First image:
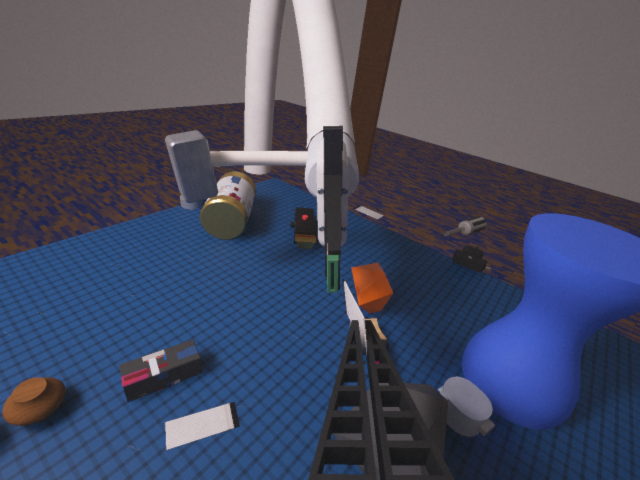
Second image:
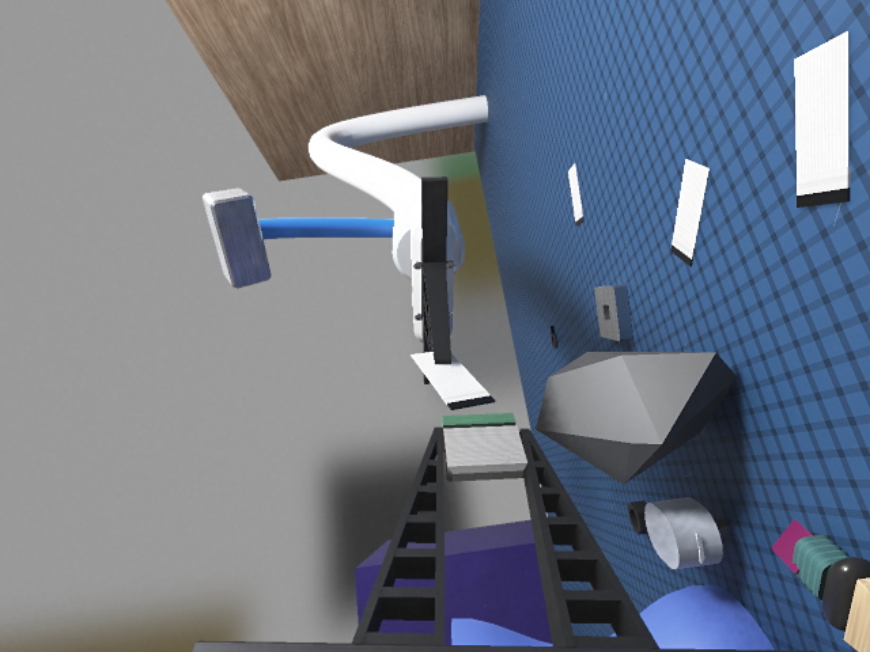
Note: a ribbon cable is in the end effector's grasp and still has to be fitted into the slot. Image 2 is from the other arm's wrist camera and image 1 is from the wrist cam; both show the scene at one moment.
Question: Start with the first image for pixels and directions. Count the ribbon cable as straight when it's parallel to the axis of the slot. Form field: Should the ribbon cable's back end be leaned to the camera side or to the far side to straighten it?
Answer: The back end should be leaned 18° to the far side.
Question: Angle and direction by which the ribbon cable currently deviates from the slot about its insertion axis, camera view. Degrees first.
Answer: 5° counterclockwise
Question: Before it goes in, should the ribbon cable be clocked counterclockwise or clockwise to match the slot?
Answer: clockwise
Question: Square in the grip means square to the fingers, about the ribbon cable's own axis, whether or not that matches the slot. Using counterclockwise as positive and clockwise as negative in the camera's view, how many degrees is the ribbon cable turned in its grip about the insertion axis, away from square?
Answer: +6°
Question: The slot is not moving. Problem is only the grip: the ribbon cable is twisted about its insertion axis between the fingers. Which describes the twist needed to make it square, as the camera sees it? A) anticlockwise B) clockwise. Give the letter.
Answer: B
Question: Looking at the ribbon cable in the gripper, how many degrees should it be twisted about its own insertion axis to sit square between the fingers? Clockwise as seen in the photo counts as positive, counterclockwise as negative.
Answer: 6°
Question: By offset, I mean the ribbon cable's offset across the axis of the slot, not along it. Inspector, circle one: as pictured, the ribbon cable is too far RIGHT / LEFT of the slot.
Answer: Right
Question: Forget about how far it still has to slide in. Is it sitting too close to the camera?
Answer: No
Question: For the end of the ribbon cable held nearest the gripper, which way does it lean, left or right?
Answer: right
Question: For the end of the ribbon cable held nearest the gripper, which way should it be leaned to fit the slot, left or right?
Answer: left
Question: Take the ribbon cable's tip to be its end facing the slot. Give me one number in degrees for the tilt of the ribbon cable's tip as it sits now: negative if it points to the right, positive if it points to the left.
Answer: +9°
